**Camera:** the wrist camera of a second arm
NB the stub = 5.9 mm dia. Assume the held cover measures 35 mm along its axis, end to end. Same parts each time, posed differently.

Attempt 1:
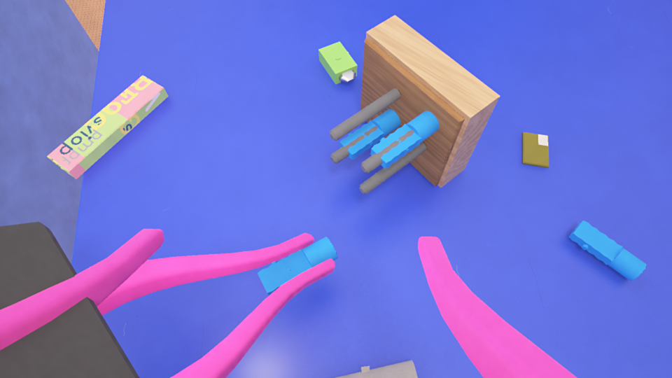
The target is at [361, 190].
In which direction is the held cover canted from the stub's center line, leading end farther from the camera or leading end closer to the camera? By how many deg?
2 deg closer
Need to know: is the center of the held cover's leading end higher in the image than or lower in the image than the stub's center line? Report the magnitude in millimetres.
13.3 mm lower
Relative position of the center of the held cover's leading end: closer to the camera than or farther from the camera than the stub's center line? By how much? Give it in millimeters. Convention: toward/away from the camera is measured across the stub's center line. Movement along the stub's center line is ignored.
9.9 mm closer
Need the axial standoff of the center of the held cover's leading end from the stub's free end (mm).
32.0

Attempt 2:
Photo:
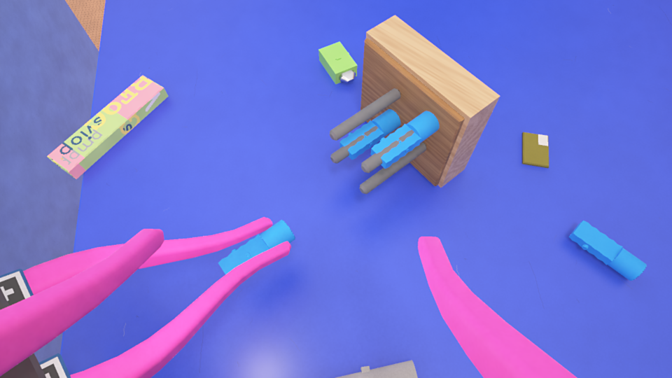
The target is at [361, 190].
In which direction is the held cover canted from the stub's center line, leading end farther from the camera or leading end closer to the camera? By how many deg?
2 deg closer
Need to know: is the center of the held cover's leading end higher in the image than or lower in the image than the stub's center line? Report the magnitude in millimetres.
5.8 mm higher
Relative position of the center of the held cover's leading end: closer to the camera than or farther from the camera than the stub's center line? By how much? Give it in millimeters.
2.2 mm closer
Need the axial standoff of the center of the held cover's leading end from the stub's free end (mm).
42.0

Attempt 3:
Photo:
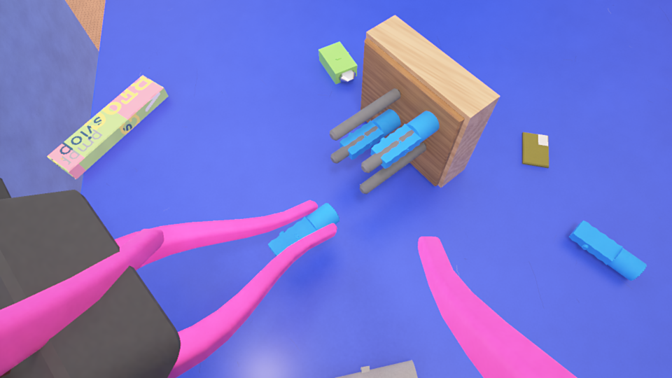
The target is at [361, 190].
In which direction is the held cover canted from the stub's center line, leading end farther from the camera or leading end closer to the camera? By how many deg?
0 deg
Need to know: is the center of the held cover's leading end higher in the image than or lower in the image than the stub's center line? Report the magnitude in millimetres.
0.0 mm
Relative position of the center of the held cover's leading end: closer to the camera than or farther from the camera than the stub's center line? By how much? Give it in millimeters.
0.0 mm
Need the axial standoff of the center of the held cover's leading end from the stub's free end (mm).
18.8

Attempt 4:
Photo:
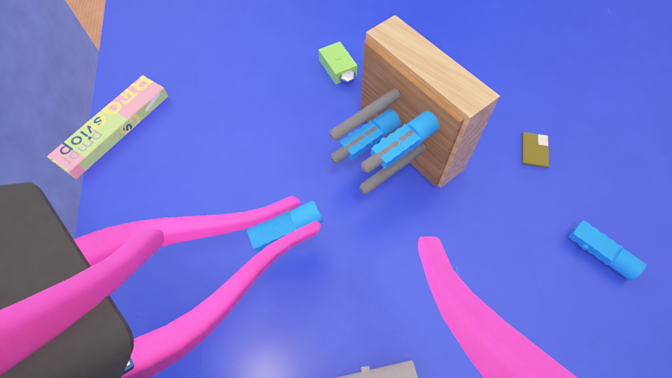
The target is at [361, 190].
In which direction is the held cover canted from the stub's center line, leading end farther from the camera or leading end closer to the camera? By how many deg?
13 deg closer
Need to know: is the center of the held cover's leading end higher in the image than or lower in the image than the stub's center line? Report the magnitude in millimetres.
4.5 mm higher
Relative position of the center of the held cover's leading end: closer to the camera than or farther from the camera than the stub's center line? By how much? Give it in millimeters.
3.6 mm closer
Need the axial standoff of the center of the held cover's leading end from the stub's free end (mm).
25.3

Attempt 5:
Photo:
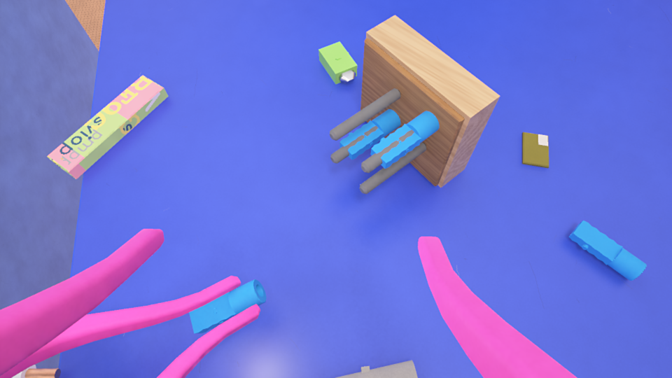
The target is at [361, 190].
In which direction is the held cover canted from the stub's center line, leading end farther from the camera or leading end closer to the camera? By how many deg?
24 deg closer
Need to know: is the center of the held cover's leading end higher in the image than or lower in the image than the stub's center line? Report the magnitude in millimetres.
9.3 mm lower
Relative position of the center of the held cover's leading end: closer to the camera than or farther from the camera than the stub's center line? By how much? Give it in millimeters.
4.0 mm closer
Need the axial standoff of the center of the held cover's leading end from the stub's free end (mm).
69.1
